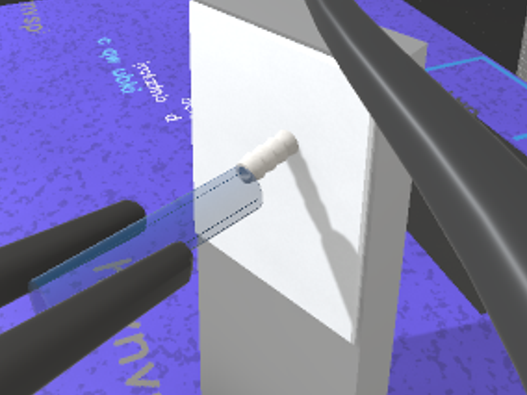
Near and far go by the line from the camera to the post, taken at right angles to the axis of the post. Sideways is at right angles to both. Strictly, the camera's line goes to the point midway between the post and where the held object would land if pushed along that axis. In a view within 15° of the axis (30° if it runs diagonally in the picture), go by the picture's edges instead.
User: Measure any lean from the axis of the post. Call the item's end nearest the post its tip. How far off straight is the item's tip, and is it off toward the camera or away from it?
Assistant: 2°, toward the camera

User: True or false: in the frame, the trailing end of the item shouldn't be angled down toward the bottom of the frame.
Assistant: False

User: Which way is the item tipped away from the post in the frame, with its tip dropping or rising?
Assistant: dropping

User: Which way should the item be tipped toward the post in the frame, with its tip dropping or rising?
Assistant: rising

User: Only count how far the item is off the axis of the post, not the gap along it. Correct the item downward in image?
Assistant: No

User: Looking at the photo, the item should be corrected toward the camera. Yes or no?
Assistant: No
